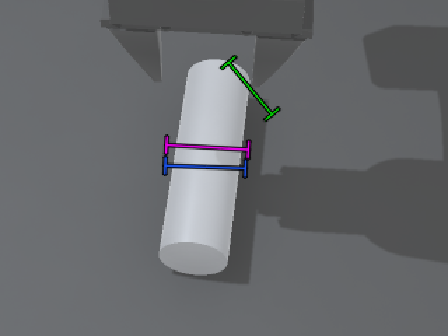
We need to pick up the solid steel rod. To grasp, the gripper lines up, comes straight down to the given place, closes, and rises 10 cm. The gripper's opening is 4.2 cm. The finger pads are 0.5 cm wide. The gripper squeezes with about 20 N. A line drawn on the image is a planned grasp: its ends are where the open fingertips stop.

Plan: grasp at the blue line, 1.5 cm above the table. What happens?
It's held firmly, and lifts cleanly.
